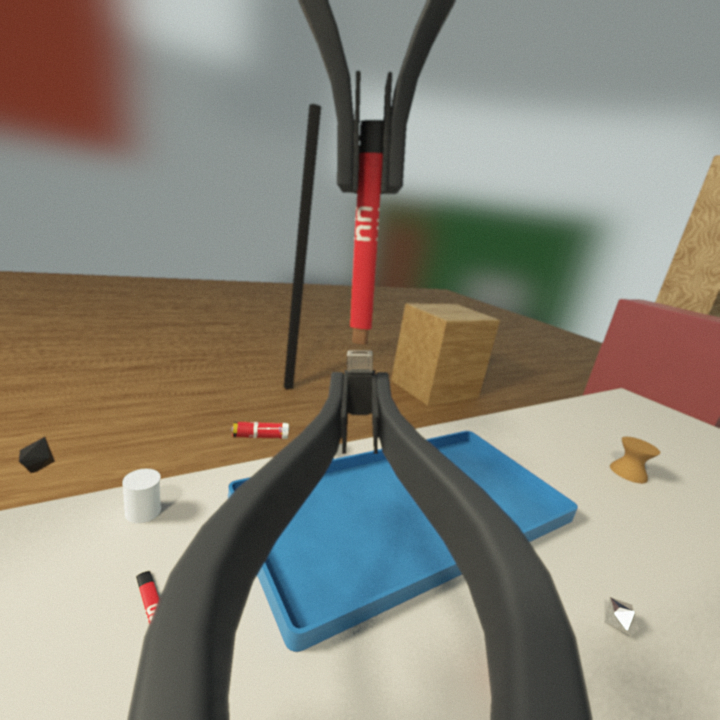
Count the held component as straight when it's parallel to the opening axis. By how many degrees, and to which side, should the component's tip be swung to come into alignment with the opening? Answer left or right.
3 degrees, right
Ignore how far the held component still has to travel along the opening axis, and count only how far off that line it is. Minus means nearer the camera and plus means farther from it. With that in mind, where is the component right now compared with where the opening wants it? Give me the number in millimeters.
-2.0 mm
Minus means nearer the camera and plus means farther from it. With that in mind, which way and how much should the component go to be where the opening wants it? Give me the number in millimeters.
+2.0 mm
